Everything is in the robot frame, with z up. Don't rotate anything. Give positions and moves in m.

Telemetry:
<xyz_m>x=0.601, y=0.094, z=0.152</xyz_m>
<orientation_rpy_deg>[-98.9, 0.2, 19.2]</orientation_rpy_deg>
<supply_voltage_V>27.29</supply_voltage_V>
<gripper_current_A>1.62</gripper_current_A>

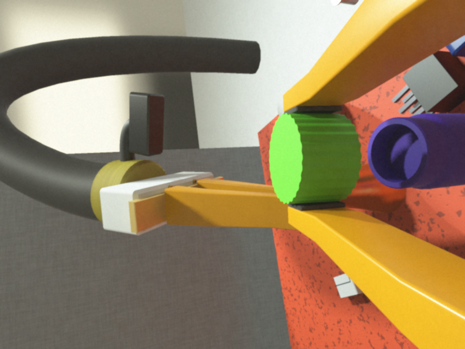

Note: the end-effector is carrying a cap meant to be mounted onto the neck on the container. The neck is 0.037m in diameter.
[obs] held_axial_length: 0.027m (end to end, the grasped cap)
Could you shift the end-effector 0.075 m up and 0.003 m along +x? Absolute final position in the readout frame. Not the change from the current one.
x=0.604, y=0.094, z=0.227
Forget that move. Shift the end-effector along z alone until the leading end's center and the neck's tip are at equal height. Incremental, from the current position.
x=0.000, y=0.000, z=-0.032
